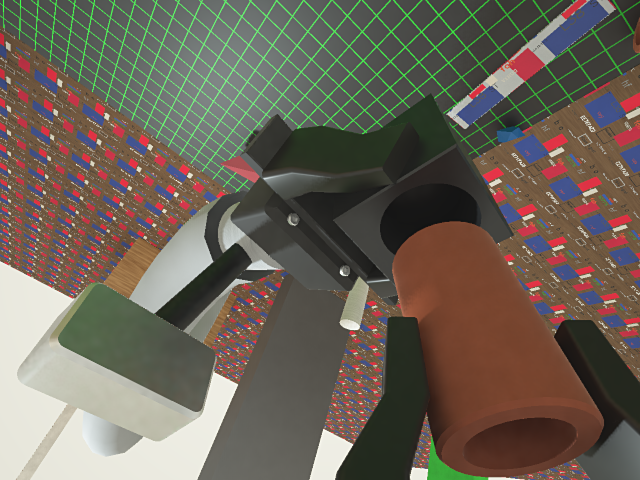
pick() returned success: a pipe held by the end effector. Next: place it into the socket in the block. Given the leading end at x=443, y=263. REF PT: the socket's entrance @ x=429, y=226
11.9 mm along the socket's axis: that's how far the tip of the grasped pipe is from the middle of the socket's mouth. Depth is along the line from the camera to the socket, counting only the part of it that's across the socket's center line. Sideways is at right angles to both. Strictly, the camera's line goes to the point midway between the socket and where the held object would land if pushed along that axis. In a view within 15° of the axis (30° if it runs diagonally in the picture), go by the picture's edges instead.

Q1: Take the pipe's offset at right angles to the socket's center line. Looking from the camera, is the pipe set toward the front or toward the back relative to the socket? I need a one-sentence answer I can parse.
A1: It is set toward the back.
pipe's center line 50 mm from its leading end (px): x=512, y=430
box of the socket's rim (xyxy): [380, 183, 481, 263]
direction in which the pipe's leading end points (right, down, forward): [-0.02, -0.61, 0.79]
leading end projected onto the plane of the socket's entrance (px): x=436, y=239
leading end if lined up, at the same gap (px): x=436, y=250
